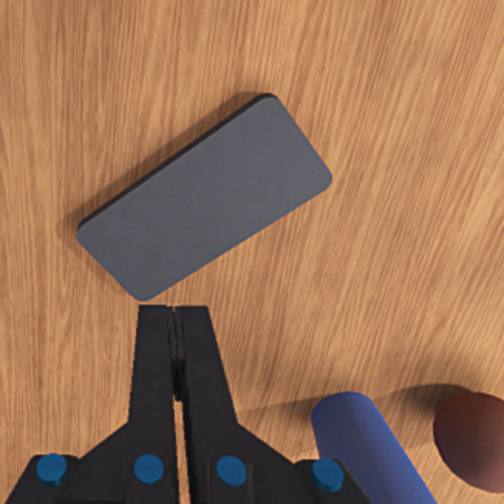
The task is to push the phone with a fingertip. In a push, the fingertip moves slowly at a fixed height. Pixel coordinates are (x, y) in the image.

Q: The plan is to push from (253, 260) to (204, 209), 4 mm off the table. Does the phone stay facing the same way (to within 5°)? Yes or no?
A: Yes
